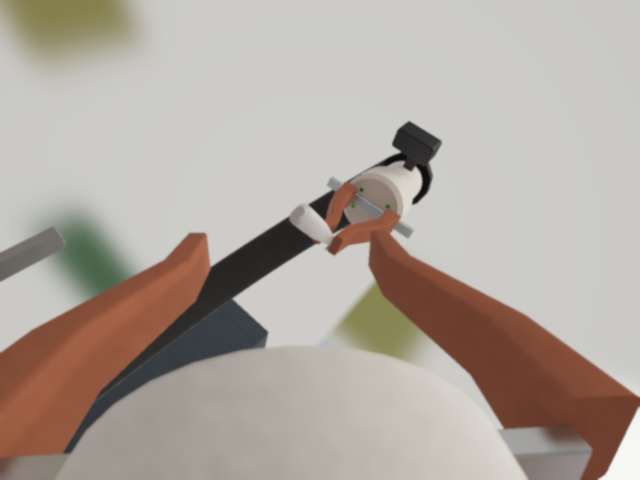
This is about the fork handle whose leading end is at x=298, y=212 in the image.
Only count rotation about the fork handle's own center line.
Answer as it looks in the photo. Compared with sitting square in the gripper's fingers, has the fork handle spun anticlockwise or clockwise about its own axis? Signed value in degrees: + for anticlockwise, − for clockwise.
-13.5

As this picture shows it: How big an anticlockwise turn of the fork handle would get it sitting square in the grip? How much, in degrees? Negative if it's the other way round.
13.5
